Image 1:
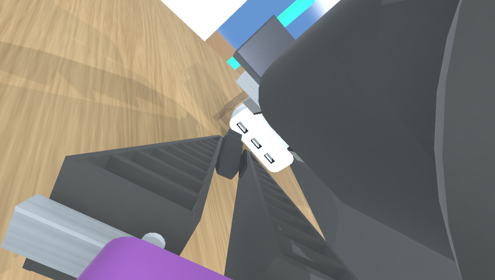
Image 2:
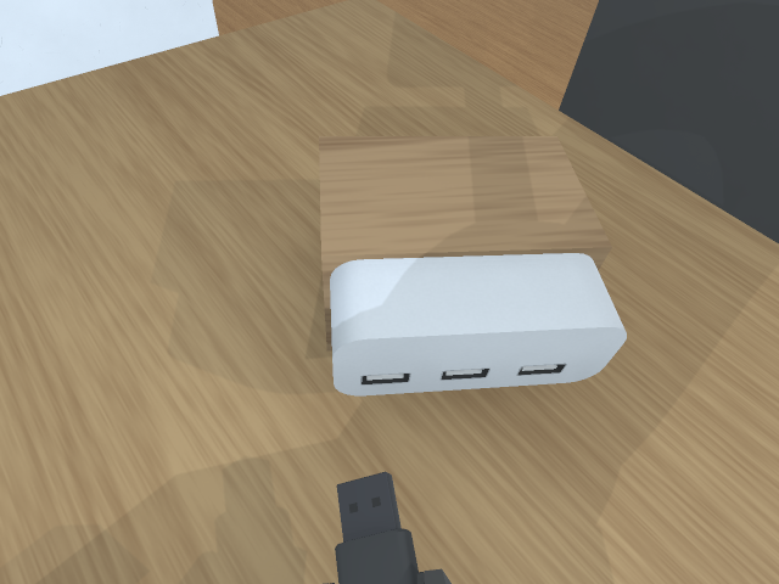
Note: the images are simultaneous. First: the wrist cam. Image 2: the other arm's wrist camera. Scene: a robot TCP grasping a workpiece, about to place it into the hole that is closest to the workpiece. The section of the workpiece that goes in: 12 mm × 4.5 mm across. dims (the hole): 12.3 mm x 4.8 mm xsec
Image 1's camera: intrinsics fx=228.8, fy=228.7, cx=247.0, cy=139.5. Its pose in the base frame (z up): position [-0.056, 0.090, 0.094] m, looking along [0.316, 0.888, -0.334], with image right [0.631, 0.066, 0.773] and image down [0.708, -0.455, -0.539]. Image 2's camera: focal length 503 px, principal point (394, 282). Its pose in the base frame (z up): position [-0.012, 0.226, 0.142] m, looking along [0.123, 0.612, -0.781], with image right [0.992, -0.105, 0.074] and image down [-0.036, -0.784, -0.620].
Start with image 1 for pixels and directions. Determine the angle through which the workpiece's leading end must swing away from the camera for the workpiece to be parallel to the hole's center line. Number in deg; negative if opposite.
7
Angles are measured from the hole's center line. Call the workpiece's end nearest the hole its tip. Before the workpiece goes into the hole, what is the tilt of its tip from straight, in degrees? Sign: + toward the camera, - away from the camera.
+7°
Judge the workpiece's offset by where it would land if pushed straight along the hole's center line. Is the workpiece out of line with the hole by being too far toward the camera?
Yes
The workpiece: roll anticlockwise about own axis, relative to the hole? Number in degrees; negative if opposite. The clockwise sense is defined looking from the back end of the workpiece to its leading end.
22
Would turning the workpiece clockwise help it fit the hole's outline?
Yes.
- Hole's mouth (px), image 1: (242, 127)
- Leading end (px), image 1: (234, 133)
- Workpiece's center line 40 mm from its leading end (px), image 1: (227, 164)
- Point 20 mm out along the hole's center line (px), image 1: (240, 137)
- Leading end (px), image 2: (364, 479)
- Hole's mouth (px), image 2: (385, 379)
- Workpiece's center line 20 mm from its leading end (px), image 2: (379, 579)
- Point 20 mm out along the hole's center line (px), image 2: (393, 455)
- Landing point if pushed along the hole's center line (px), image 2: (357, 379)
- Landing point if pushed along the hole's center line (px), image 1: (237, 121)
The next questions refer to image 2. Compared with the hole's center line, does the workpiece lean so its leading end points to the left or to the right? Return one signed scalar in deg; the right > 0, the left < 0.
-5
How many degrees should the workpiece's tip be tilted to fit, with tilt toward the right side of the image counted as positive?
5°
